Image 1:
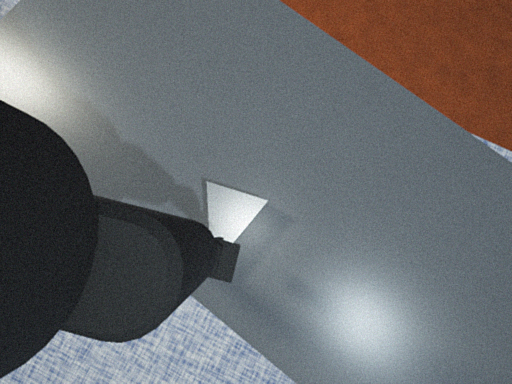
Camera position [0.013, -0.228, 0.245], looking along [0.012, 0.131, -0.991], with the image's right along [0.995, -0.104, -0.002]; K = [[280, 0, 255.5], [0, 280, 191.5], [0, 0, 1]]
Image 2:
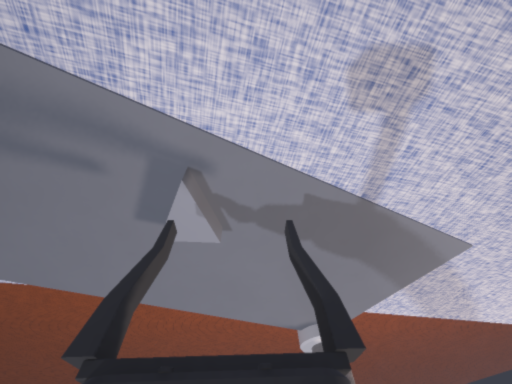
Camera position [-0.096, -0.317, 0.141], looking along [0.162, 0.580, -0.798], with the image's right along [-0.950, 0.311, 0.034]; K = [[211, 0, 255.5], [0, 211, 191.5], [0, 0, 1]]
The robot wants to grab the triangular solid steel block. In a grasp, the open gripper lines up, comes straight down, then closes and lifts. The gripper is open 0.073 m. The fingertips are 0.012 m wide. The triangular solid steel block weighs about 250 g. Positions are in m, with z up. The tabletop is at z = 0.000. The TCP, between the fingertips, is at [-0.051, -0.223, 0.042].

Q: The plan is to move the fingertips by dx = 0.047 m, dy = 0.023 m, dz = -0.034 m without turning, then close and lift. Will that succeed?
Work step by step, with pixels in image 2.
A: Open fingertips: [152, 228] and [234, 227]
Their height above the table: 0.008 m
Way in: clear.
The fingers overlap it by 0.011 m from their tips.
Width at the pads: 0.051 m
Once gripped, the pads press on it about 10° from head-on.
Weight: about 250 g
Center of mass: [190, 216], 0.017 m horizontally from the middle of where it's gripped
The pads can hold that.
Answer: Yes

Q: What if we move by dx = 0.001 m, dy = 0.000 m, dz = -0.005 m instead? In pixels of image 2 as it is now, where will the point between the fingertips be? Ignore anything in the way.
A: [229, 221]

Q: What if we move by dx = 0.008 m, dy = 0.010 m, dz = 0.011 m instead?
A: [224, 251]

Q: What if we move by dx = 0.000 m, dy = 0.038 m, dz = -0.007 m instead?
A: [249, 251]

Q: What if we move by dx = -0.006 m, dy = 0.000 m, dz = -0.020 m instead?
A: [239, 204]
